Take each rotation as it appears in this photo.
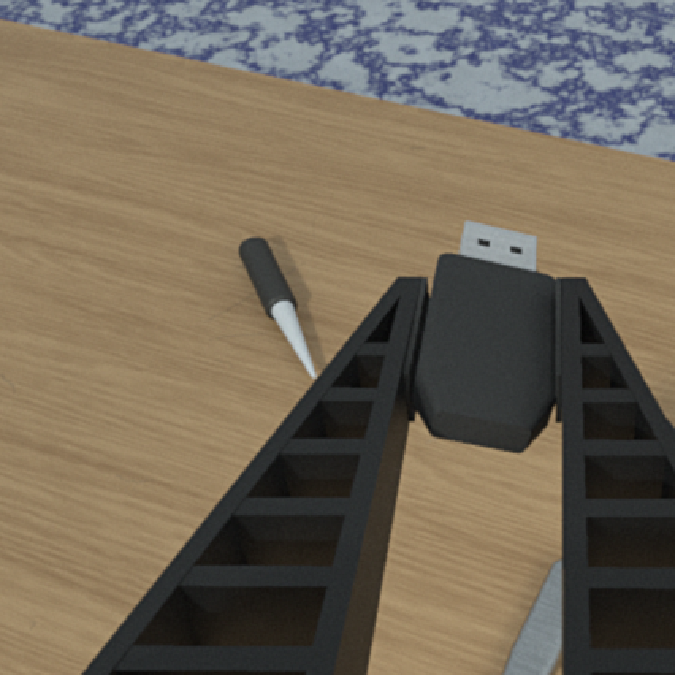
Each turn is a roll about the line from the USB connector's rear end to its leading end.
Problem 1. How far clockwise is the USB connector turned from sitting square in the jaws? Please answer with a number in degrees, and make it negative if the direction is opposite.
15
